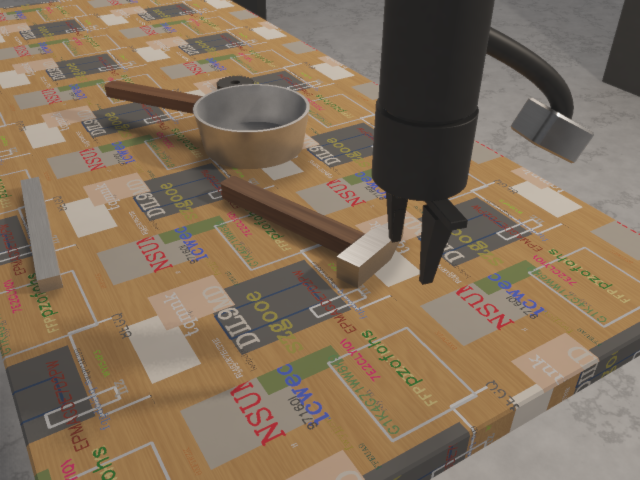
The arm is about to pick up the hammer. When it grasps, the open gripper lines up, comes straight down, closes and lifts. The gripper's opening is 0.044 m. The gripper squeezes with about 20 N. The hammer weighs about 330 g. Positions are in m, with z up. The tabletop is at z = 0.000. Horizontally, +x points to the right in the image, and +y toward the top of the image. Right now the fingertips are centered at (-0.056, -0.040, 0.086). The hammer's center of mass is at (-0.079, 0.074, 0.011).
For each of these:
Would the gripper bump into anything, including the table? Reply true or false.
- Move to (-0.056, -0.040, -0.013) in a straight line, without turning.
true
